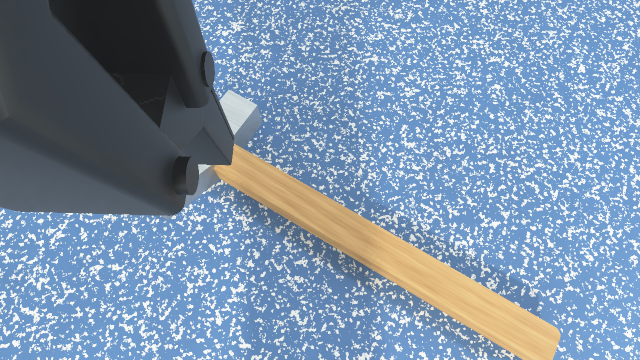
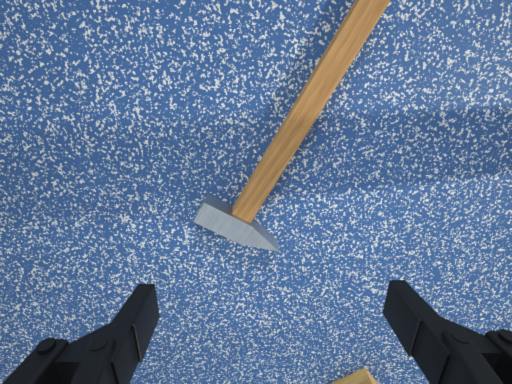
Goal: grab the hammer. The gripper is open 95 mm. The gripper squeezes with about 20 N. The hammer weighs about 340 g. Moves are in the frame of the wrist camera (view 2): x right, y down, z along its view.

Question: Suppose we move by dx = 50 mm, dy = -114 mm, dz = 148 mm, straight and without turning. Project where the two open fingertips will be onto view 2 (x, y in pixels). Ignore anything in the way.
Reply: (265, 120) and (363, 120)

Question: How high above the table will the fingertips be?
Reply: -12 mm

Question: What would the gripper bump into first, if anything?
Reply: The table

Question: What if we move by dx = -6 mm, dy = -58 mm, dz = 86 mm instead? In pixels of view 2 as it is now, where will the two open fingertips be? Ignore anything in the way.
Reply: (192, 173) and (321, 173)

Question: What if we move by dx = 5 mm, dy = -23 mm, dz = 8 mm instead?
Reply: (176, 240) and (389, 238)
